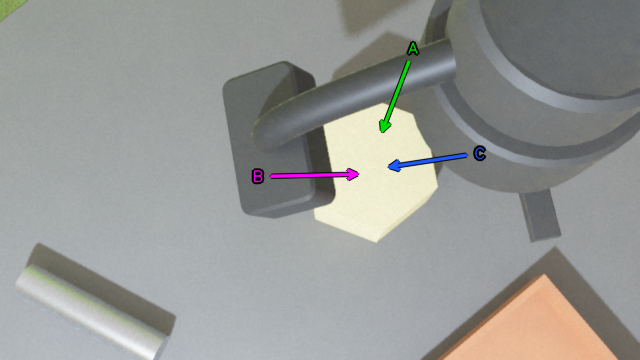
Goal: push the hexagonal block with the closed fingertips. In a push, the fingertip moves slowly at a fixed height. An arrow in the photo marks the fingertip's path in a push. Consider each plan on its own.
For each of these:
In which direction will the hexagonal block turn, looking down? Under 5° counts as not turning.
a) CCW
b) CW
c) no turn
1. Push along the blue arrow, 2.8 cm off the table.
c
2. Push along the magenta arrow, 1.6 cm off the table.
c
